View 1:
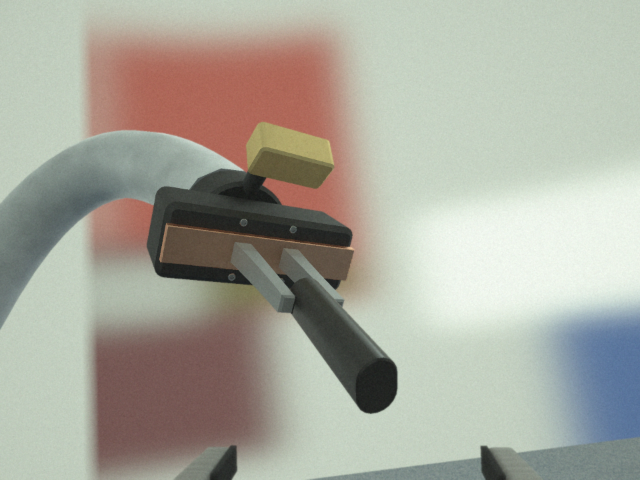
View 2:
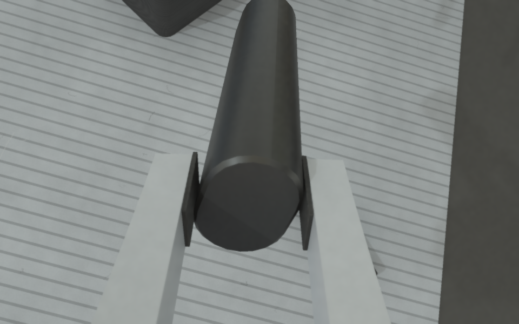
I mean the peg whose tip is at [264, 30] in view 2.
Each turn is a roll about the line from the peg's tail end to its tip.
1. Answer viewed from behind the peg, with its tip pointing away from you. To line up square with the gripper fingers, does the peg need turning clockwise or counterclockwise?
counterclockwise
